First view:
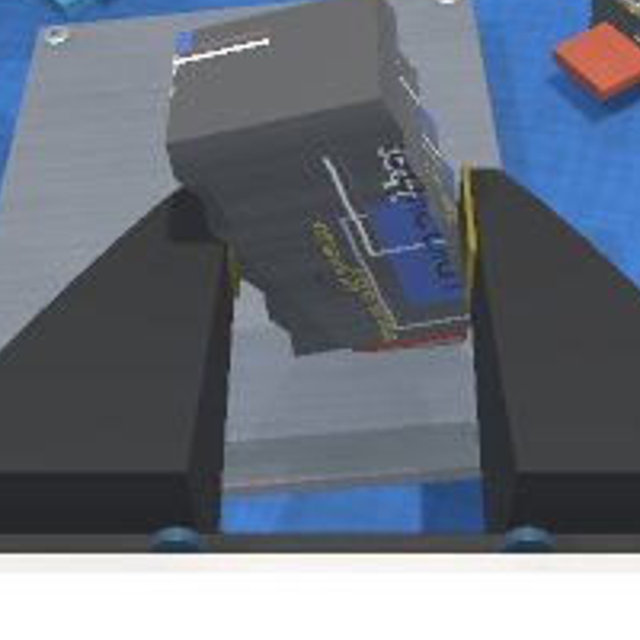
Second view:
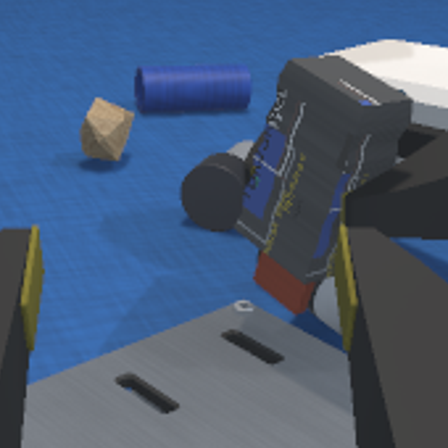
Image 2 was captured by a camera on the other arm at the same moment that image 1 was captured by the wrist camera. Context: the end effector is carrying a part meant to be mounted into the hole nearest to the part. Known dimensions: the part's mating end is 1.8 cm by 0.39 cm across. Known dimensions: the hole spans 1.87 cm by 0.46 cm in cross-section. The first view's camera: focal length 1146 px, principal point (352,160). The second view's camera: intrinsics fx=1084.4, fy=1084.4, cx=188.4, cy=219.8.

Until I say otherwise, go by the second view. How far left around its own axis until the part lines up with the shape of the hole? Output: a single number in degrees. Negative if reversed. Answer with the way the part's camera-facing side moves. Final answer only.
-2
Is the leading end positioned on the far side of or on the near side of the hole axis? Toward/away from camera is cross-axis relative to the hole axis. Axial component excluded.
far side
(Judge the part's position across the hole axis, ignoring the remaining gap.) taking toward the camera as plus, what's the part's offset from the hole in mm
-7.0 mm
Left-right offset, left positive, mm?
-5.9 mm
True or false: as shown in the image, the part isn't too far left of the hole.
True
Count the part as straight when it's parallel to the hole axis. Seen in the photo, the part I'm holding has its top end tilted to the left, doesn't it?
No
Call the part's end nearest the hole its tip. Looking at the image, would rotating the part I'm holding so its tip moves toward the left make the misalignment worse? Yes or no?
Yes
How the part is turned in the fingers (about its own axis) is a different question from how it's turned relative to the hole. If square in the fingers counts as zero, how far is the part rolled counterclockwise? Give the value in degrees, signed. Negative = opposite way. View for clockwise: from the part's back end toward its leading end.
1
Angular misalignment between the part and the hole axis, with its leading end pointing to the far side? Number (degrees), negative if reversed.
4
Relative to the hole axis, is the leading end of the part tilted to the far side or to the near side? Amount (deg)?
far side, 4°
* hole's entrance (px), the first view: (408,333)
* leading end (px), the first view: (409,334)
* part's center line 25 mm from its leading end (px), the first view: (365,248)
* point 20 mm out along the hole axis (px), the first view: (400,260)
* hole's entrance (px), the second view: (251,346)
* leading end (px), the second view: (278,295)
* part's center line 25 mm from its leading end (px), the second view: (304,217)
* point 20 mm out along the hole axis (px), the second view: (257,280)
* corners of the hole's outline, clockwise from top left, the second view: (221,335), (233,330), (282,358), (271,363)
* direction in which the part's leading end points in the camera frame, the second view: [-0.23, 0.85, 0.47]
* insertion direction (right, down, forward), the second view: [-0.05, 0.92, 0.40]
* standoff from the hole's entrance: 12.4 mm
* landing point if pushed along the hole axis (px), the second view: (274,335)
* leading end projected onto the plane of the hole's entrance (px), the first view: (413,378)
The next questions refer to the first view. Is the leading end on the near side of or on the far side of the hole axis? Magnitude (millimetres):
near side, 9.1 mm
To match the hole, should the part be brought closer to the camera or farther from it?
Farther
